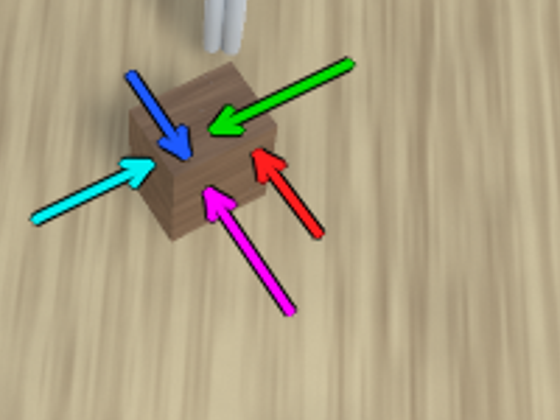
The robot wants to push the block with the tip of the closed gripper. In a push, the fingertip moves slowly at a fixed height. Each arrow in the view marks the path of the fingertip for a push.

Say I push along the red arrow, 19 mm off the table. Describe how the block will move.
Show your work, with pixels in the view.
The push goes from [318, 233] to [258, 154].
In the view, it goes mostly up.
The center of mass is at [200, 154]. Projected to the push's height, it's at [199, 160].
The push's line passes right of the center of mass.
Pushing up, right of the center of mass, turns it counterclockwise.
Answer: It slides, and turns counterclockwise by about 30° (seen from above).
